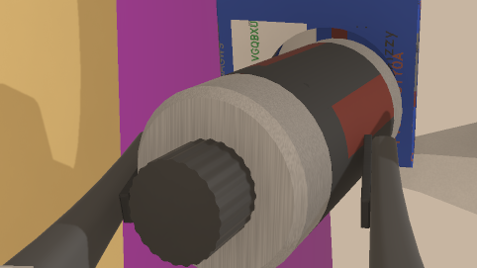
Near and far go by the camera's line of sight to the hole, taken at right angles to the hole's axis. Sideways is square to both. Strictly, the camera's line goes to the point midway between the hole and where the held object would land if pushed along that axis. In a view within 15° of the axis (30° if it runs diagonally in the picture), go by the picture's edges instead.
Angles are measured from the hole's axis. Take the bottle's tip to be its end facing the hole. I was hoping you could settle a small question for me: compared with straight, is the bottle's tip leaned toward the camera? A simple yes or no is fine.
No
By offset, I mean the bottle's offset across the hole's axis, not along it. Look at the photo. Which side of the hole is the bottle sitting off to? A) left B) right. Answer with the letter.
B
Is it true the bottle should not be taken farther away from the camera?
No
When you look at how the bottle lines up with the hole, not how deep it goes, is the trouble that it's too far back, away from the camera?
No
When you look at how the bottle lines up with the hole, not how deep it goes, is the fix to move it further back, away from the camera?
Yes
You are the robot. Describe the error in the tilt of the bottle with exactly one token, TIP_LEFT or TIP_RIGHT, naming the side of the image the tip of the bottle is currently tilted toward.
TIP_RIGHT
